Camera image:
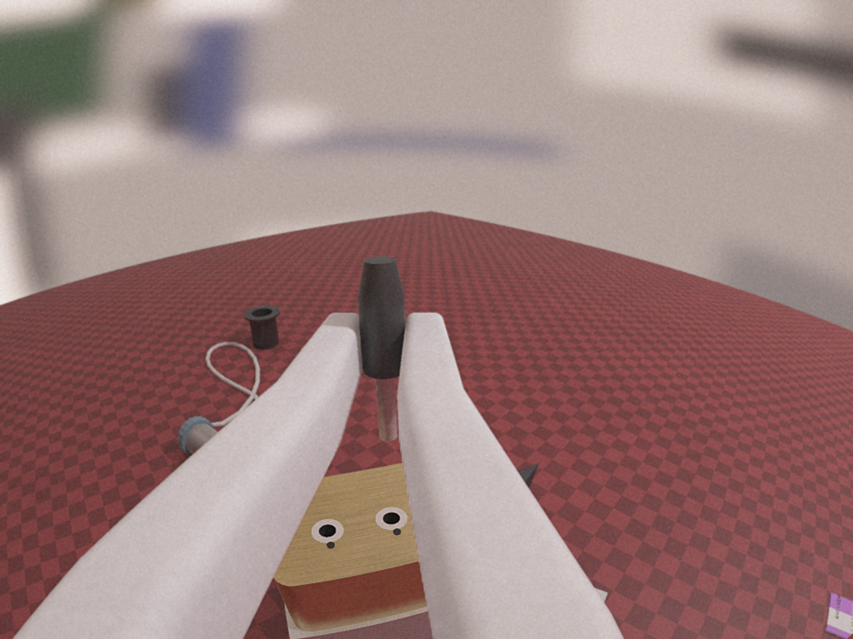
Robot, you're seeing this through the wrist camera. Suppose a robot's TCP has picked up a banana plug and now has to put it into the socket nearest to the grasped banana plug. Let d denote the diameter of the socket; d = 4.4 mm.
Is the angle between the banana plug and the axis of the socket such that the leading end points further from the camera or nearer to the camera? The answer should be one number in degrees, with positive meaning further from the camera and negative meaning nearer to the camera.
2.1

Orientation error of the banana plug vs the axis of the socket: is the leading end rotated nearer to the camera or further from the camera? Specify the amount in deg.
2.1° further

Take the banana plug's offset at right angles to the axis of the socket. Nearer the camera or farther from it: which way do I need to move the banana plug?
Nearer the camera.

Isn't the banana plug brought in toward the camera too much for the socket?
No

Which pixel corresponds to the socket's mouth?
(391, 518)

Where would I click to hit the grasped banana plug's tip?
(388, 437)

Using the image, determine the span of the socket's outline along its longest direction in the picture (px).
17

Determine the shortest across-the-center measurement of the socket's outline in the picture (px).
12

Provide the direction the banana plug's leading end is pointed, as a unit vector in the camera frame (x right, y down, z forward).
[0.00, 0.93, 0.38]

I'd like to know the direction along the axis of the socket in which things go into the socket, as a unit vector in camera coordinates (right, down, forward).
[-0.01, 0.94, 0.34]

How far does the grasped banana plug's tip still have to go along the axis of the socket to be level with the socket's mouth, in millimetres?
24.5 mm

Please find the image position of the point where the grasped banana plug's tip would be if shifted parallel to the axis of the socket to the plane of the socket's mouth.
(392, 511)

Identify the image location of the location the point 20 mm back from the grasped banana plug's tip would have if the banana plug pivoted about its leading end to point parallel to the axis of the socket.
(385, 357)
